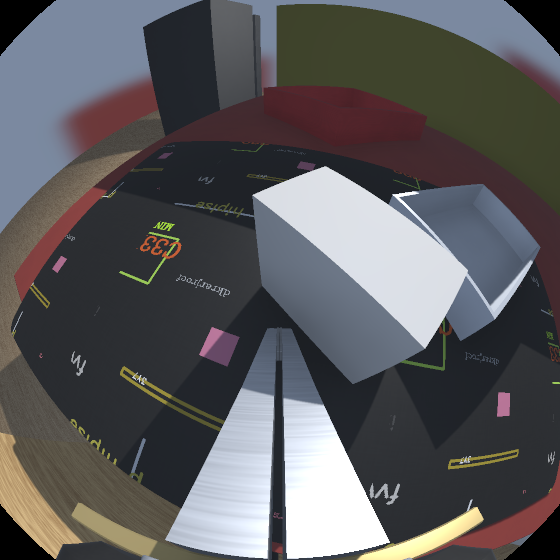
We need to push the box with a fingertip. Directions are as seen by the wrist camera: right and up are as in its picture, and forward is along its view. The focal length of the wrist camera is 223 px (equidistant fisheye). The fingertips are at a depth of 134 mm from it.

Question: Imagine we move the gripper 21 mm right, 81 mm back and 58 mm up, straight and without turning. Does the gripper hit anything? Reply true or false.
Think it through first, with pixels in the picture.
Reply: Path of the gripper's tip: [279, 331] to [358, 179]
Height above the table: 5 mm to 105 mm
After 40 mm, a finger hits the box at [314, 293].
Answer: true

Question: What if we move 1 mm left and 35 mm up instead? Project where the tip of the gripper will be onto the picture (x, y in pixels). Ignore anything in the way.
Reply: [277, 274]
